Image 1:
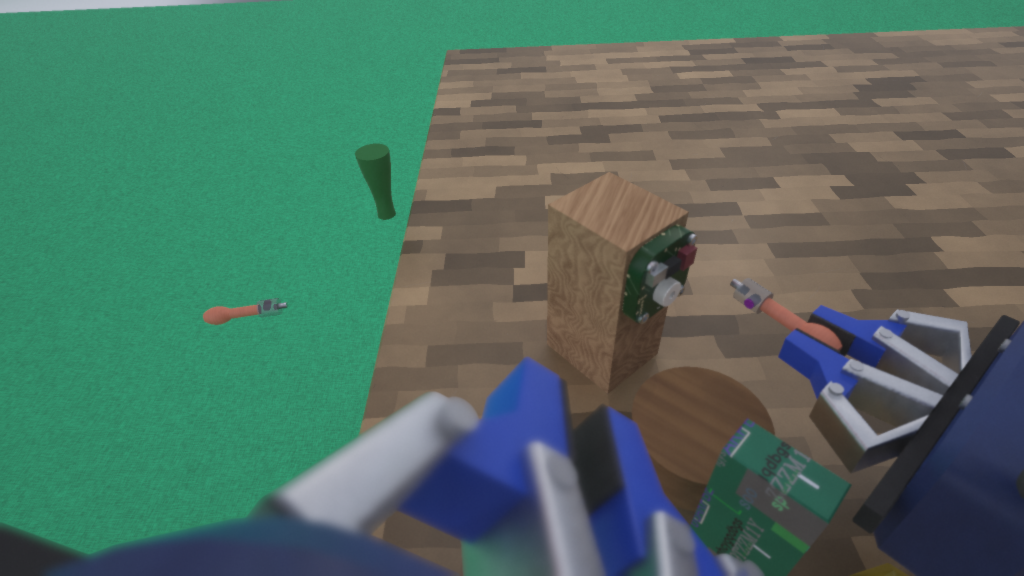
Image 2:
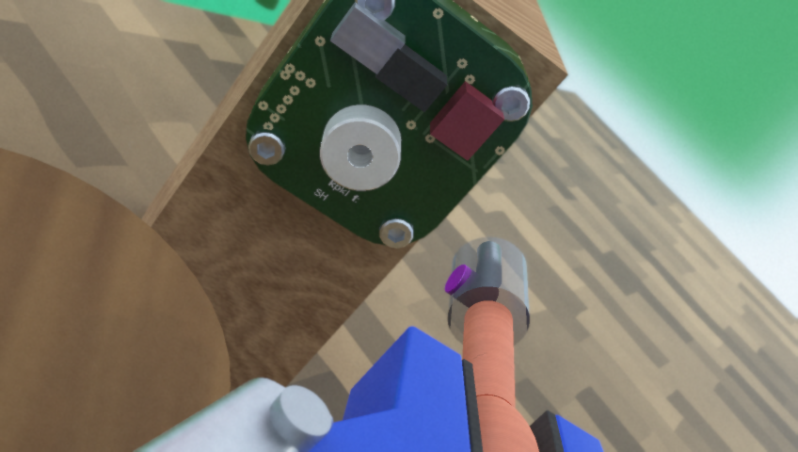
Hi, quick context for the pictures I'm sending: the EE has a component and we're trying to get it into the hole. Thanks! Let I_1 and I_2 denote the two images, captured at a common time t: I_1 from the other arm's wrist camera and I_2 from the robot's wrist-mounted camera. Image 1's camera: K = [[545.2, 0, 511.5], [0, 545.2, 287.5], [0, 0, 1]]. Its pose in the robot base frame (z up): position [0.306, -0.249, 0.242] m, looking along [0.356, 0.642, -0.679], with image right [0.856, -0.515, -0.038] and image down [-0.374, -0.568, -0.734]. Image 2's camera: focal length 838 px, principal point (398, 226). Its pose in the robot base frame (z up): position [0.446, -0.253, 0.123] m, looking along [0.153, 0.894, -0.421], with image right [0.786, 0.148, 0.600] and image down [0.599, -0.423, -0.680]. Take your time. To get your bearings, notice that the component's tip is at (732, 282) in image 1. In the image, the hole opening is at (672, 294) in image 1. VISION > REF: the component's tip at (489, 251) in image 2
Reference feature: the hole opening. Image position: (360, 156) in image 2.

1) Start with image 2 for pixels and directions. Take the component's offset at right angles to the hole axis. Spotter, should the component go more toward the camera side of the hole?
Yes
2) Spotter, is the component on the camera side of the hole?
No
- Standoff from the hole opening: 16 mm
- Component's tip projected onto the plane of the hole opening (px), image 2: (482, 198)
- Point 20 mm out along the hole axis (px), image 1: (710, 318)
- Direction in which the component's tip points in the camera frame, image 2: [0.10, -0.52, 0.85]
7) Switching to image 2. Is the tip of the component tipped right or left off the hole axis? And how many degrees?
Right, 4 deg
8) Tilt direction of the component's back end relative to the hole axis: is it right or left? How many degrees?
Left, 4 deg
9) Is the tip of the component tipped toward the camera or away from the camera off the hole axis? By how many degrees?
0 deg
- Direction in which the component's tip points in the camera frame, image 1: [-0.60, -0.56, 0.57]
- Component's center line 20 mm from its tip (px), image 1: (771, 308)
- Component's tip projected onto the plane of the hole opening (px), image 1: (702, 264)
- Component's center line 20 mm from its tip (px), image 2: (488, 336)
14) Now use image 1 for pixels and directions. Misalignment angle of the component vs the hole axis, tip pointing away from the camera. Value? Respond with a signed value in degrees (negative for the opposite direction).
0
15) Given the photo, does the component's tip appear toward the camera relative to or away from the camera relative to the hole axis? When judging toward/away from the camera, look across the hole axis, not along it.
Away
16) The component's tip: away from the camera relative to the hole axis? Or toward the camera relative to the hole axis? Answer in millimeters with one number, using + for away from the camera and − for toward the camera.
11
